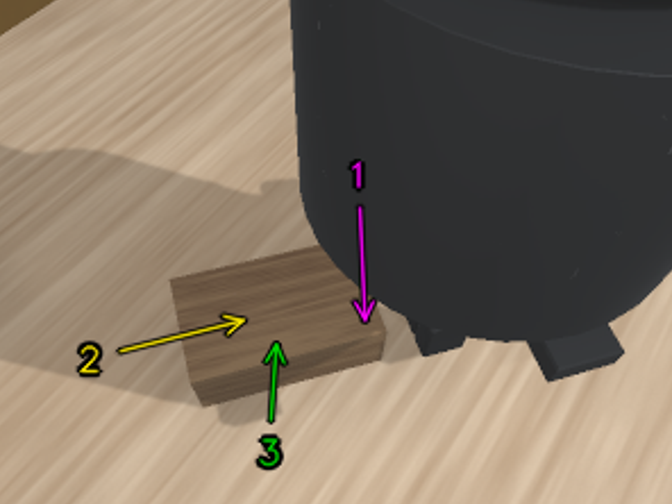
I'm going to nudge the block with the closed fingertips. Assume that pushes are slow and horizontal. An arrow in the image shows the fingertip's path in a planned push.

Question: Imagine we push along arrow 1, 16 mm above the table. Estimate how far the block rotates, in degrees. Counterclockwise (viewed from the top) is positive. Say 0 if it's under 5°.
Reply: -41
